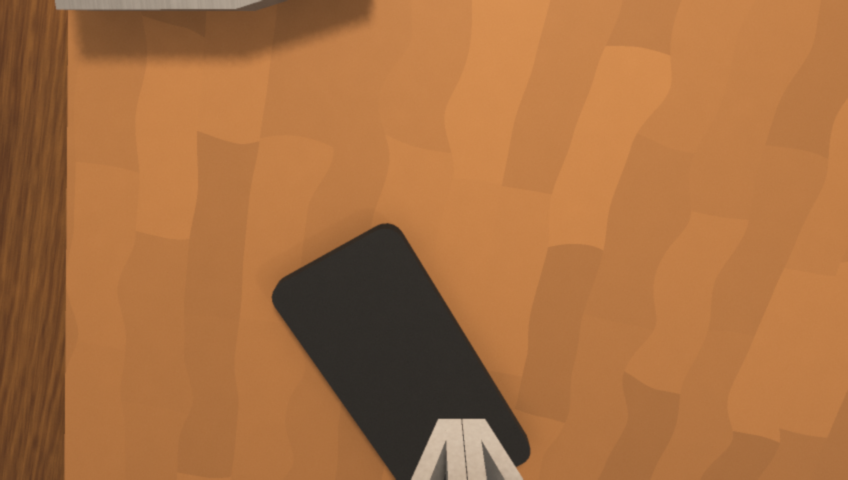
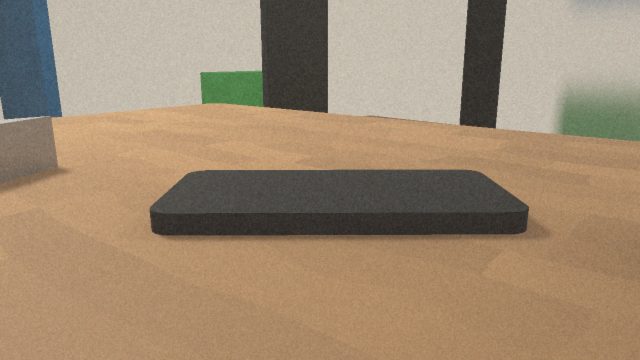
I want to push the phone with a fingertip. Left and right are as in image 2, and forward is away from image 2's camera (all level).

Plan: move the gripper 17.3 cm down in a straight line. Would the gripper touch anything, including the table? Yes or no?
Yes
